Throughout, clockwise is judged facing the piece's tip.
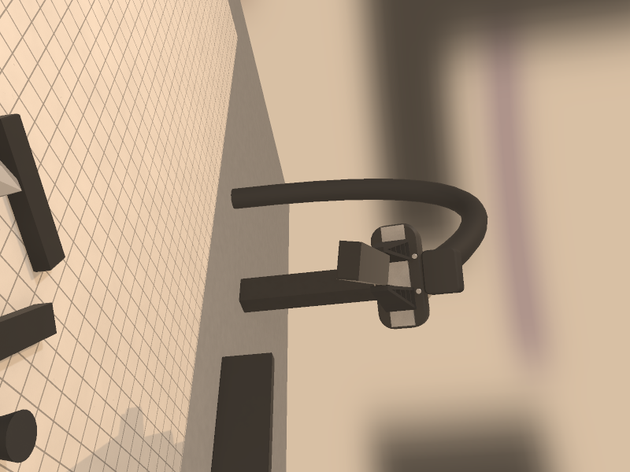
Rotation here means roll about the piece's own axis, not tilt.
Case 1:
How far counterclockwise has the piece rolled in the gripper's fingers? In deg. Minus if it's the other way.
-11
